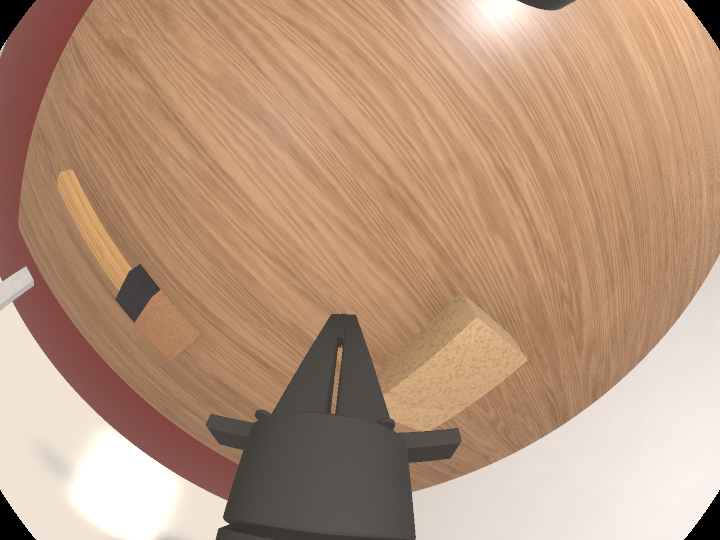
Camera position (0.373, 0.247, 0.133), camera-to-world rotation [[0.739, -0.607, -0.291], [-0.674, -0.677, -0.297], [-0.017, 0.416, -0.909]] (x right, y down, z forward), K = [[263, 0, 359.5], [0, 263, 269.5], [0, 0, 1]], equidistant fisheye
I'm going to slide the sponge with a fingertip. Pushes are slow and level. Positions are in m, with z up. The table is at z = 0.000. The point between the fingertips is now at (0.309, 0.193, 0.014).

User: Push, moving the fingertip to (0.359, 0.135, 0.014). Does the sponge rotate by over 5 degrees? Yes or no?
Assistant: Yes

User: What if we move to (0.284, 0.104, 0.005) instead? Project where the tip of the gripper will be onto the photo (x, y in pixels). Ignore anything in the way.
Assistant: (402, 396)

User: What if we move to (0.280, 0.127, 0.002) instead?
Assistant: (379, 382)

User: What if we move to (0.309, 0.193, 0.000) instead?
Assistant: (345, 304)
